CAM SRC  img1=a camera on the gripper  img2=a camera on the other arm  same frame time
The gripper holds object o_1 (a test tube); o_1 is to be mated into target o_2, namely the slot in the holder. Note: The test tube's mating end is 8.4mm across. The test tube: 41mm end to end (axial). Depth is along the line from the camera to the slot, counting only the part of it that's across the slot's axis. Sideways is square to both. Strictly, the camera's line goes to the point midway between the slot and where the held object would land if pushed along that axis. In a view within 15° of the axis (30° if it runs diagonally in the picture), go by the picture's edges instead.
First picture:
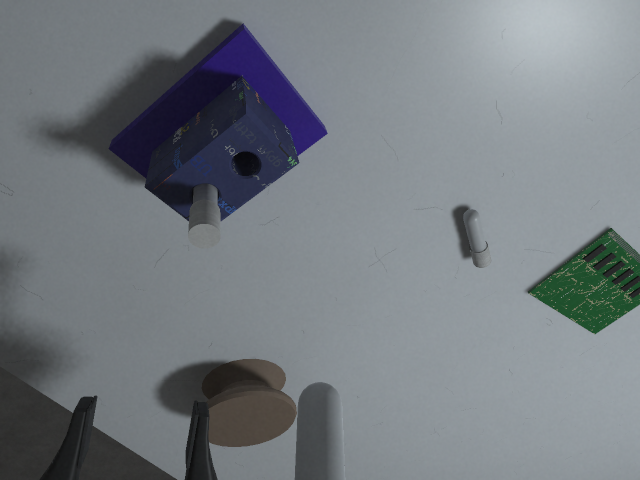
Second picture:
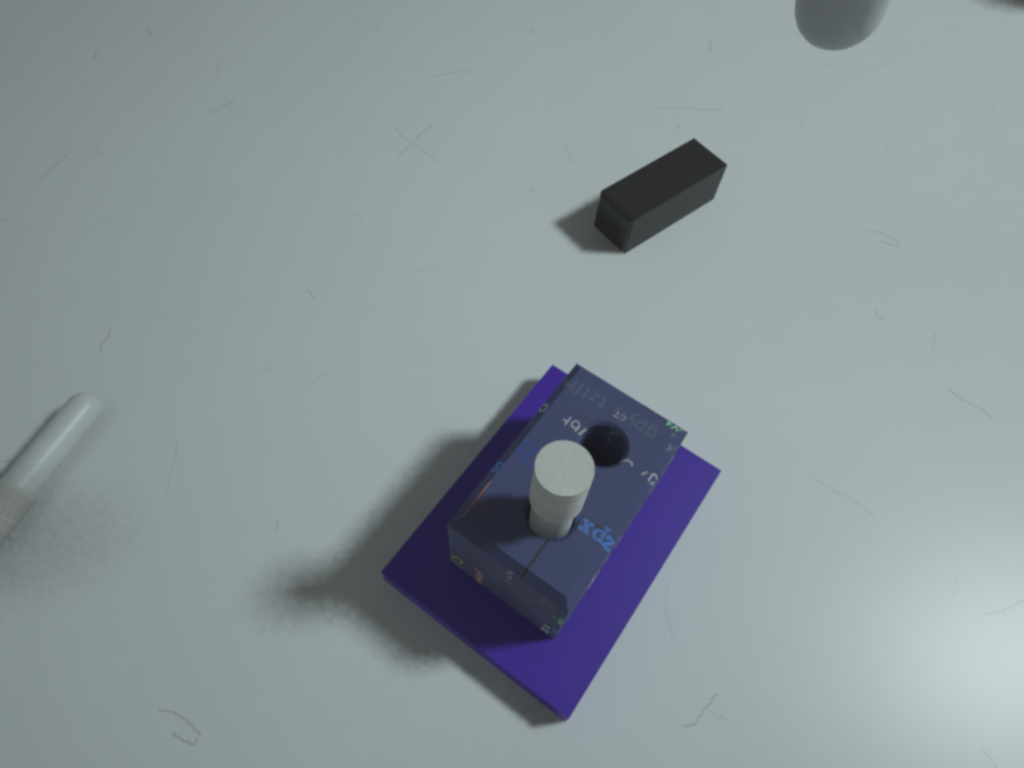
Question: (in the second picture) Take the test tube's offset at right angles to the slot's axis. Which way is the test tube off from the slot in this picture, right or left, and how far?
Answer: Right, 7 mm
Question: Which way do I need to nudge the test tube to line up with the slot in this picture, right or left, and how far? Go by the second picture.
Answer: Left, 7 mm
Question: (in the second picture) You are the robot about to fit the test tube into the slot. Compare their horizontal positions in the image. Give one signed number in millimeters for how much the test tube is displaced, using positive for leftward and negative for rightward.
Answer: -7 mm
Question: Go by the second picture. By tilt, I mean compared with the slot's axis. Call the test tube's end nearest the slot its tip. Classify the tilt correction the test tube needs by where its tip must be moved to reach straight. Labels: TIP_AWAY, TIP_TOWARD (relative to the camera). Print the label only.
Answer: TIP_TOWARD
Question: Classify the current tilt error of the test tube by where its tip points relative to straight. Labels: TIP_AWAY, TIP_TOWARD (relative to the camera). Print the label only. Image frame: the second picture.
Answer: TIP_AWAY
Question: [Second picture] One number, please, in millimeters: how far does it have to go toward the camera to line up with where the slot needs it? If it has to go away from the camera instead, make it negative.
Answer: +7 mm
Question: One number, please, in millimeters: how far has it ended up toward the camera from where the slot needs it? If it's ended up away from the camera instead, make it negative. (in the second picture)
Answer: -7 mm
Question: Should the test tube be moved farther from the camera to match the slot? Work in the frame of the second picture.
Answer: No
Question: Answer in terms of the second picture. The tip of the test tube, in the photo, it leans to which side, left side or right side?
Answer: right
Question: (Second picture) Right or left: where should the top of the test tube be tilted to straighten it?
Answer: right
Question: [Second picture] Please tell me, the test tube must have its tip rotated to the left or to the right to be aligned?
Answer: To the left.
